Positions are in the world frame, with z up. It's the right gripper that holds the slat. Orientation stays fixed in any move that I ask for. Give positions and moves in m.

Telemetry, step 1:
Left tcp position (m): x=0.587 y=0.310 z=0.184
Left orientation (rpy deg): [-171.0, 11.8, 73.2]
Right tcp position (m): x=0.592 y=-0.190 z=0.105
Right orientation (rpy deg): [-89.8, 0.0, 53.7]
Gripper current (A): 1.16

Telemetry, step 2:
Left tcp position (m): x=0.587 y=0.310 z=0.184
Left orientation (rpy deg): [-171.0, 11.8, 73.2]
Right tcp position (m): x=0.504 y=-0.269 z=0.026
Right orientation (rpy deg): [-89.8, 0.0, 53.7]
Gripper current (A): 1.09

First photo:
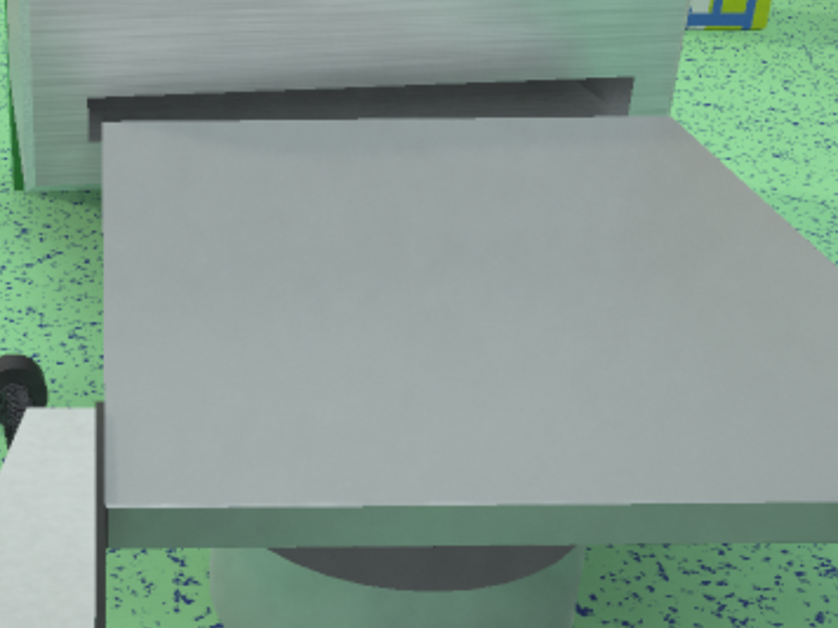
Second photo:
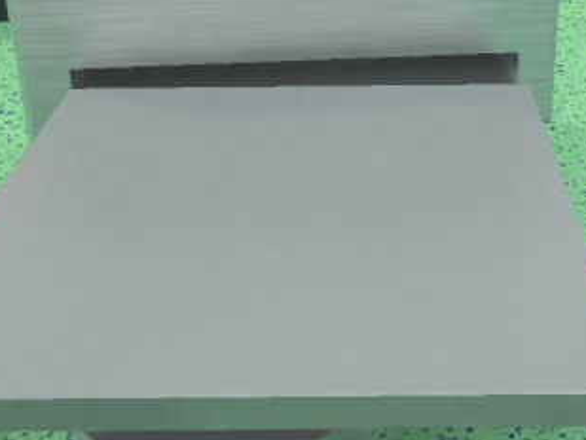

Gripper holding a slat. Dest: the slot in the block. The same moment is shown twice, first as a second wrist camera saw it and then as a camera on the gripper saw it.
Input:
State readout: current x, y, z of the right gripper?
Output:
x=0.504 y=-0.269 z=0.026
